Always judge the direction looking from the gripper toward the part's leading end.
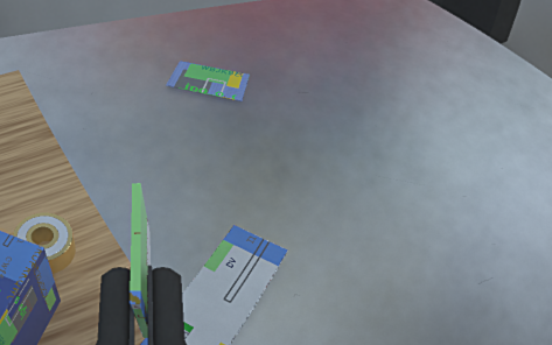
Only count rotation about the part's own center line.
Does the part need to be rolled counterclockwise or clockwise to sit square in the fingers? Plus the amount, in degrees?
clockwise, 6°
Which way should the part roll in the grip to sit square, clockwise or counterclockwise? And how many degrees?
clockwise, 6°
